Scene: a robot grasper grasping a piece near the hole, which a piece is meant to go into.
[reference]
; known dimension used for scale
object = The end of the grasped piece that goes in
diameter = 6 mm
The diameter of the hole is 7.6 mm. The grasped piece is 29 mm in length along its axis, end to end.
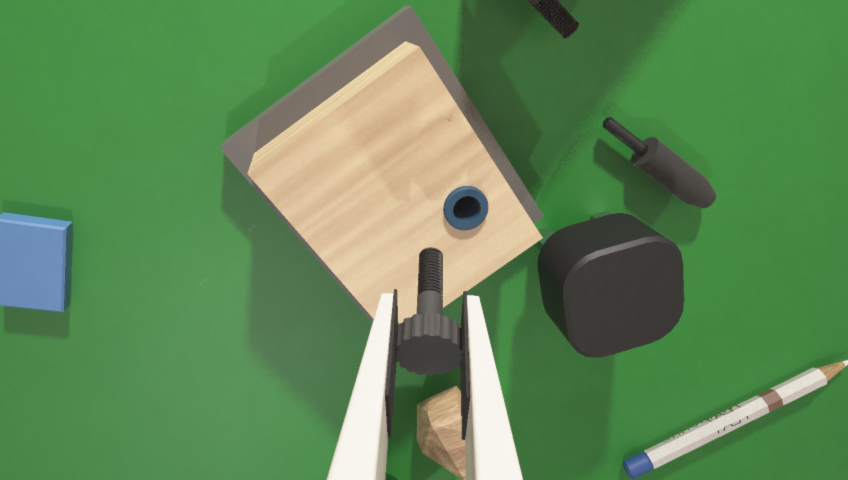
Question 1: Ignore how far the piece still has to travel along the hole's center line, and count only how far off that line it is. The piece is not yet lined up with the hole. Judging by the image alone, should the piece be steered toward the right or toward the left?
Toward the right
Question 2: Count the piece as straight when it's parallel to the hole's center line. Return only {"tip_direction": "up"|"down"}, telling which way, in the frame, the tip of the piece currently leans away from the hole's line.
{"tip_direction": "up"}
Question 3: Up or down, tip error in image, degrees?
Up 21°
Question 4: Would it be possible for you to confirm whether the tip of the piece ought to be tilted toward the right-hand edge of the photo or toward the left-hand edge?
It ought to be tilted toward the left-hand edge.
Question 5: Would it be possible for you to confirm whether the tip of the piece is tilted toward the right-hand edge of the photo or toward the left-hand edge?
It is tilted toward the right-hand edge.
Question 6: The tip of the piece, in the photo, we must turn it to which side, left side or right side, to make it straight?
left
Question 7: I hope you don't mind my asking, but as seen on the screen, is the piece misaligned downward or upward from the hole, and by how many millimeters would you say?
Downward, 5.9 mm
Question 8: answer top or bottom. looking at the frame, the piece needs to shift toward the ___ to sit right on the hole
top
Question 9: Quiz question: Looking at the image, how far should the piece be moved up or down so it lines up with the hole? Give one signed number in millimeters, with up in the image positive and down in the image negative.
+5.9 mm
